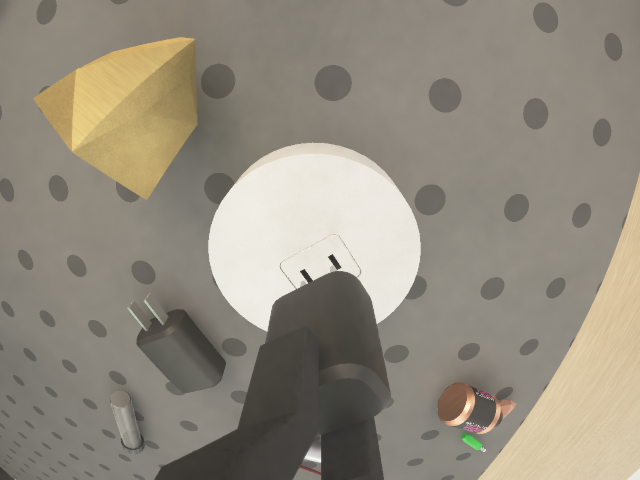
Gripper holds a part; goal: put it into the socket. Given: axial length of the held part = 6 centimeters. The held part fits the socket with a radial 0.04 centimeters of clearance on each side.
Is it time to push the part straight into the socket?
Yes. It's lined up and straight, so push it straight in.

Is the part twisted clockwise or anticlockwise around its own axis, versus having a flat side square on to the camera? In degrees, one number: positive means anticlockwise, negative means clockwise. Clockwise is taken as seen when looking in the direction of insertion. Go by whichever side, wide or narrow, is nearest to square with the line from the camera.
31

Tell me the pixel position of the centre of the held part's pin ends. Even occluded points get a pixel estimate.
(321,279)

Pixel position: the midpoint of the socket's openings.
(320,269)

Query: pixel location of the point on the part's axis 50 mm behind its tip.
(321,382)

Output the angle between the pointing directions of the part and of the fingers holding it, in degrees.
0 deg

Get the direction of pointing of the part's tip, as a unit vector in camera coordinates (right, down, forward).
[0.00, -0.44, 0.90]

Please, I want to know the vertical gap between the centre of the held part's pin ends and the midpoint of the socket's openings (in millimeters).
7.0 mm

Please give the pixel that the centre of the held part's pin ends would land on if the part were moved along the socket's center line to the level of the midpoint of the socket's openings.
(321,269)

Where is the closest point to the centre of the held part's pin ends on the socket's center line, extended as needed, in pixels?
(320,279)
